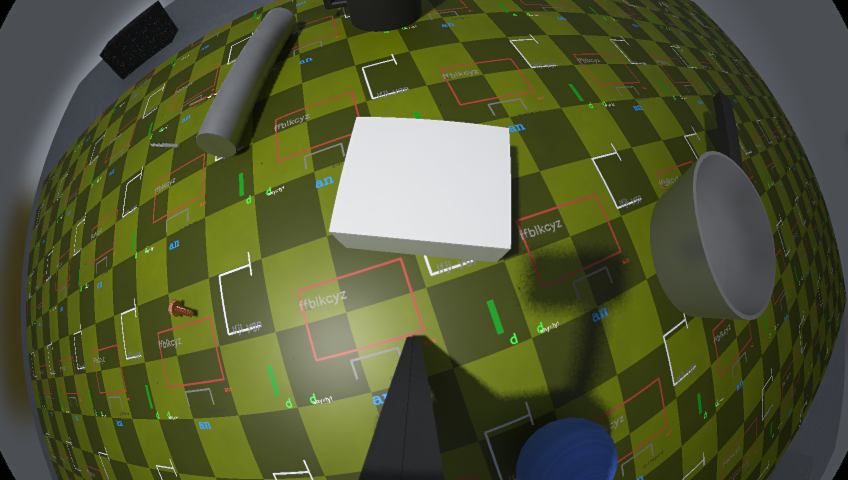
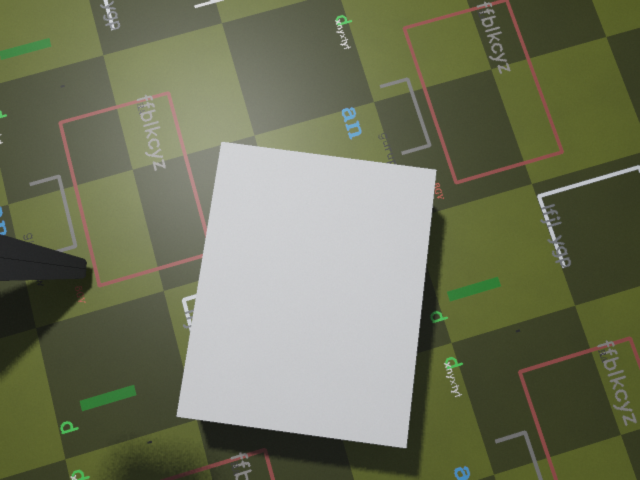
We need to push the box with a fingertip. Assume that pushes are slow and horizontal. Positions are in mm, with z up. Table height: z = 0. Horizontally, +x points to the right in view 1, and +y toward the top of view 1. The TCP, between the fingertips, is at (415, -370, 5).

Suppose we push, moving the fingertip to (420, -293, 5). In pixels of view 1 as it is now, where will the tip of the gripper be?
(421, 224)

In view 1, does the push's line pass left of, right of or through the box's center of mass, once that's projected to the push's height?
Through it

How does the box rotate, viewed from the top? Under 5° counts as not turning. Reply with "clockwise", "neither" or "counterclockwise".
neither
